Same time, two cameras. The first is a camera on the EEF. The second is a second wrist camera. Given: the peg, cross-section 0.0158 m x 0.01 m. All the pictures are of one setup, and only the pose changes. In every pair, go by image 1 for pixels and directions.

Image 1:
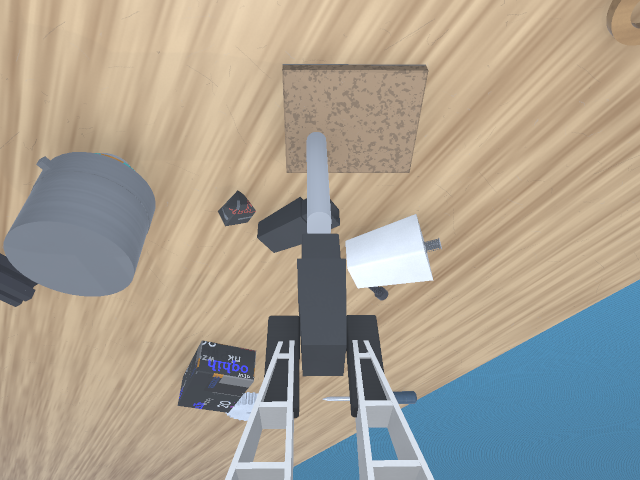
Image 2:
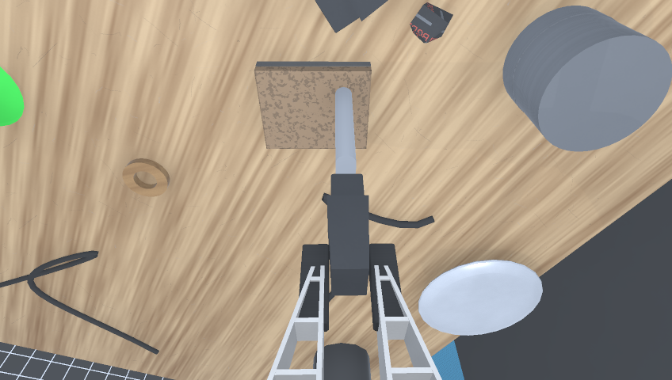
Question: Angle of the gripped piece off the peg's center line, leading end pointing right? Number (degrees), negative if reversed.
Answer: 0

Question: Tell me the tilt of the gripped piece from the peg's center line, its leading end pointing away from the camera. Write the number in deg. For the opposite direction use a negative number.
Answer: 0
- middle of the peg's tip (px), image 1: (319, 226)
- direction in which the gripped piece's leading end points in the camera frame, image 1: [-0.02, -0.69, 0.72]

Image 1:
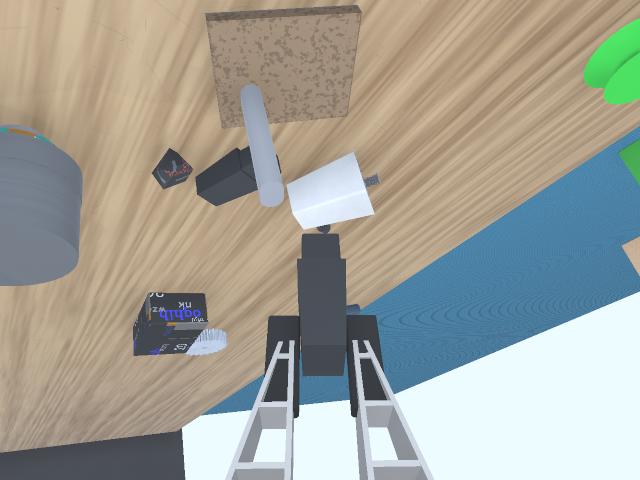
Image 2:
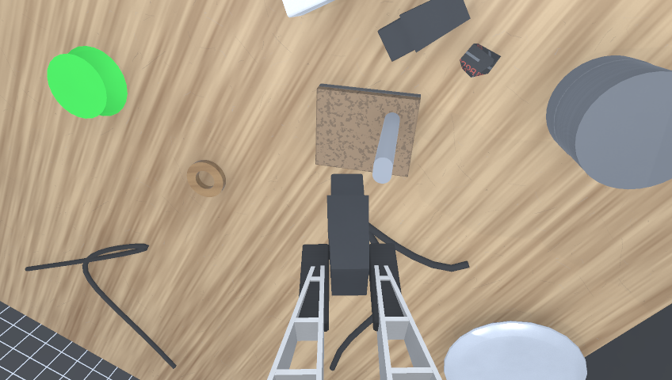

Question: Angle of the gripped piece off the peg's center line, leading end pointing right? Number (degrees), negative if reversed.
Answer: +10

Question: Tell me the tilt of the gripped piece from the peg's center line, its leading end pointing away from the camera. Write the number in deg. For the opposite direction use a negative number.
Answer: +13
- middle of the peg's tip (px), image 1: (271, 194)
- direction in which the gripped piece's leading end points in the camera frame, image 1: [-0.02, -0.69, 0.72]

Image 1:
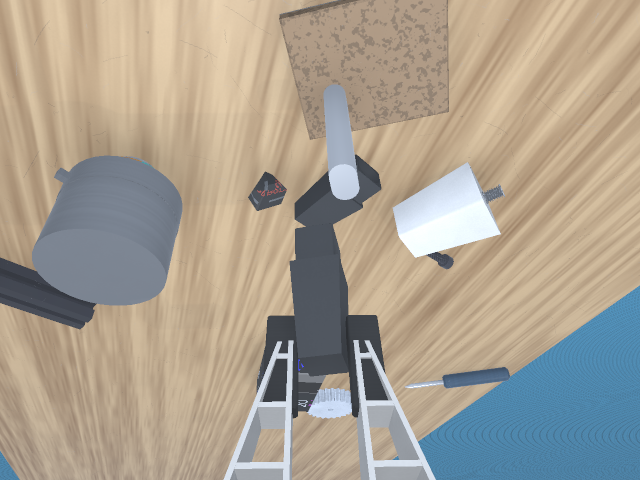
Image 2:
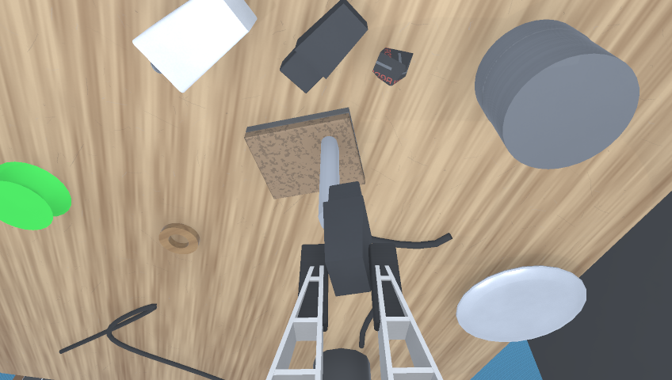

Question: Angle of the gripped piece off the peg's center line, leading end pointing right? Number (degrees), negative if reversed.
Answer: 0

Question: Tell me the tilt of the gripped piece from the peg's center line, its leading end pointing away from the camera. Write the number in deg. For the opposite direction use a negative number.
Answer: -12
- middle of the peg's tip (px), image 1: (344, 182)
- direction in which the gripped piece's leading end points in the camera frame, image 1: [-0.04, -0.82, 0.57]

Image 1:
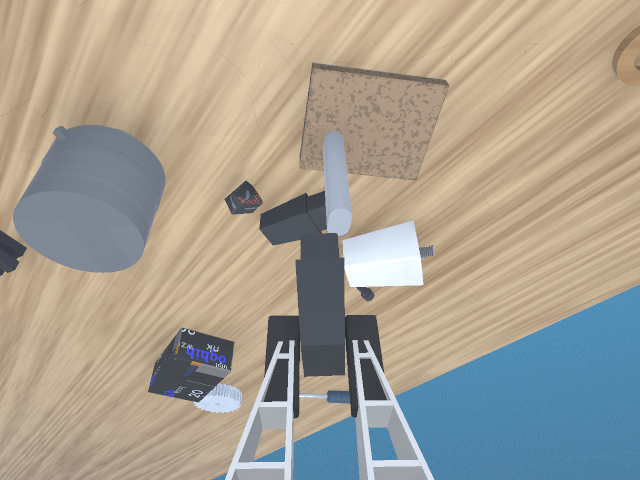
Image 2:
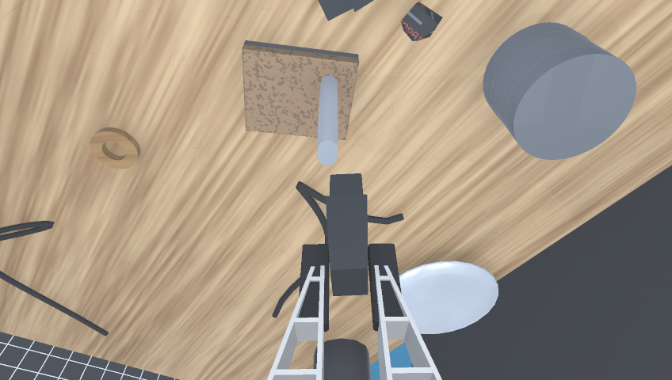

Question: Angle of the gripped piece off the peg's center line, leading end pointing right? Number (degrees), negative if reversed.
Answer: 0

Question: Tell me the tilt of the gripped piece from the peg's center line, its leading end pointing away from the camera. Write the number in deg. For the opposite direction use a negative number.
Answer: 0
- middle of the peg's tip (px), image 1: (339, 222)
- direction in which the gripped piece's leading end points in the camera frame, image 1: [-0.02, -0.69, 0.72]

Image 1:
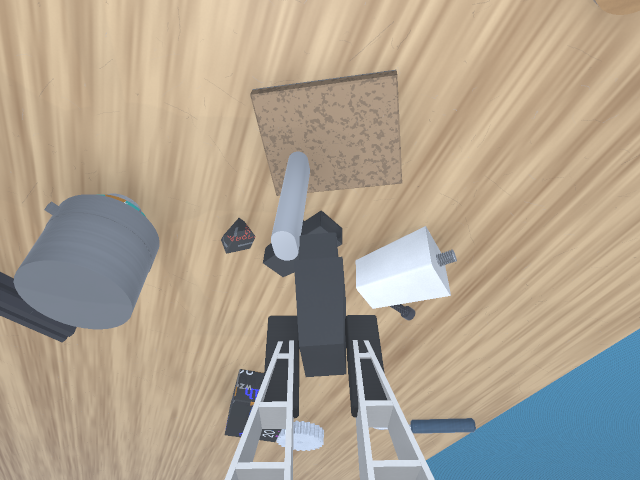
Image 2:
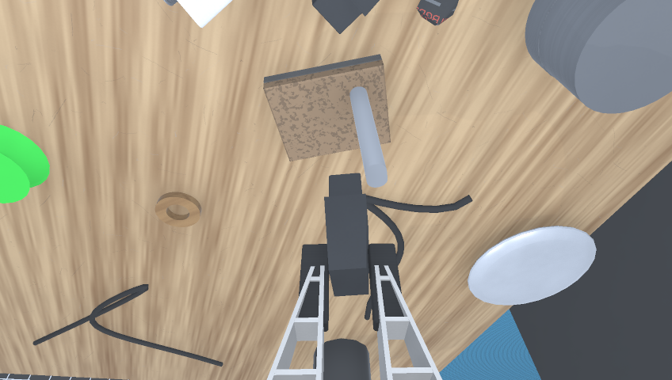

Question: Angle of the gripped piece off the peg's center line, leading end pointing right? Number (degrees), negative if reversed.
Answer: -5

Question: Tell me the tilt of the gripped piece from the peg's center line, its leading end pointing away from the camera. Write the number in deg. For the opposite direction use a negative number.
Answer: -2
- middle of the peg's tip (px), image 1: (284, 246)
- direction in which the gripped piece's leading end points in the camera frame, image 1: [-0.02, -0.69, 0.72]

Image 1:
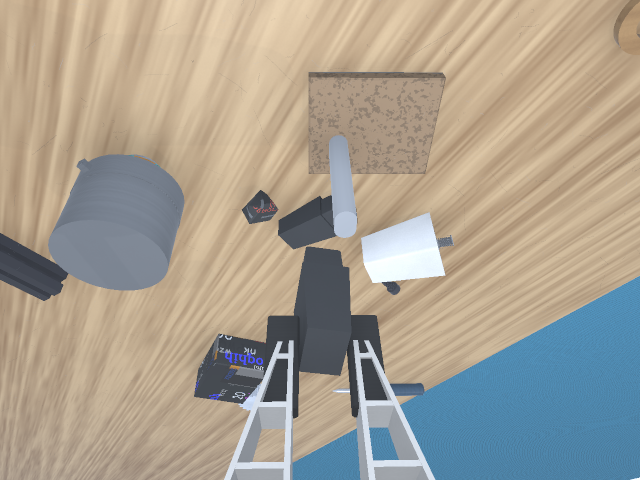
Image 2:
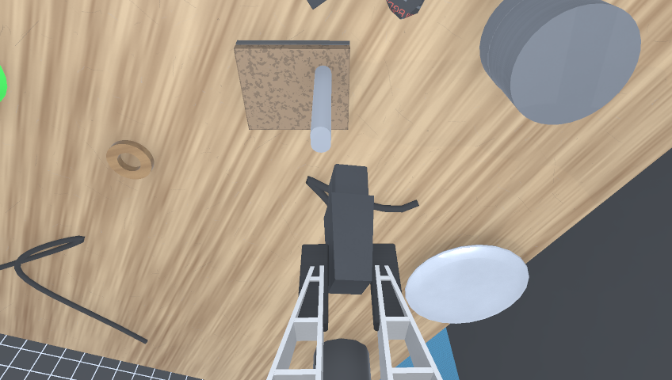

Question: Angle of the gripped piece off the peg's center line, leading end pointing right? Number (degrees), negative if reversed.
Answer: -2

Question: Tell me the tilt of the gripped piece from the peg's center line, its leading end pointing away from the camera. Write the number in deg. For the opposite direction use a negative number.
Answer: +16
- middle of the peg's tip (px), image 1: (345, 225)
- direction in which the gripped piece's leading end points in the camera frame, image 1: [-0.03, -0.48, 0.88]
